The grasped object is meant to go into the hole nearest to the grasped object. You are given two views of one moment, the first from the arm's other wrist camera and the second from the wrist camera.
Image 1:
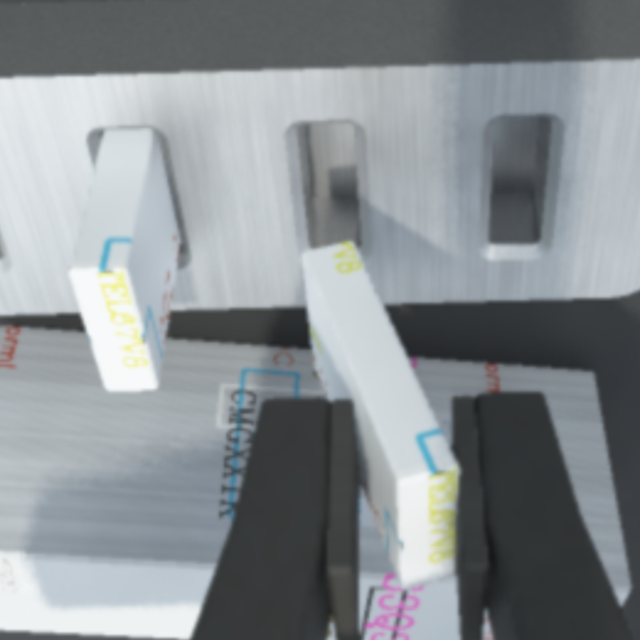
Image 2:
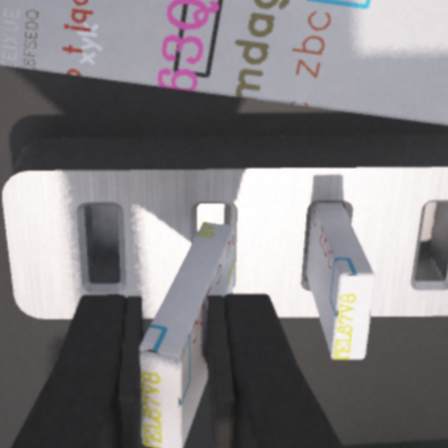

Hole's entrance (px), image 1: (330, 196)
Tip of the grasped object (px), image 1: (332, 305)
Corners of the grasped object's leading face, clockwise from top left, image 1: (300, 250), (353, 238), (360, 355), (314, 366)
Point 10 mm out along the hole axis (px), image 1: (328, 249)
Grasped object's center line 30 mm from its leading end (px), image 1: (411, 490)
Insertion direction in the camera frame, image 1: [-0.02, -0.76, 0.64]
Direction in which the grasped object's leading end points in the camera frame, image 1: [-0.31, -0.72, 0.62]
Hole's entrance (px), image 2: (214, 248)
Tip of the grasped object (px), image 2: (217, 265)
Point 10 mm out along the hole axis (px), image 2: (217, 275)
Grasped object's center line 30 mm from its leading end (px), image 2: (171, 375)
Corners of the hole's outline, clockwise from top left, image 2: (198, 207), (231, 207), (229, 286), (197, 287)
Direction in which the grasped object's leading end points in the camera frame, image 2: [0.29, -0.39, 0.87]
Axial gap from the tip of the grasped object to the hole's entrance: 14.2 mm
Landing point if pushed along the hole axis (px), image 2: (213, 226)
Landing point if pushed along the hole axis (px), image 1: (334, 229)
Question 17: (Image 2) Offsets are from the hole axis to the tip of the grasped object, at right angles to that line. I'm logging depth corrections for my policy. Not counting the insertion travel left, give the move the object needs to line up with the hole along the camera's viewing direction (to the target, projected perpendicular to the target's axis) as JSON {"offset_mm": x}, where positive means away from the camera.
{"offset_mm": 5.3}
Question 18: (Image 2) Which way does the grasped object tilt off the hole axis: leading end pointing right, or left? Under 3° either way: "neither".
Right
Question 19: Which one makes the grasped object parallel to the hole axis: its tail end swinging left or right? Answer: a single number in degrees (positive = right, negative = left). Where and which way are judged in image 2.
+17
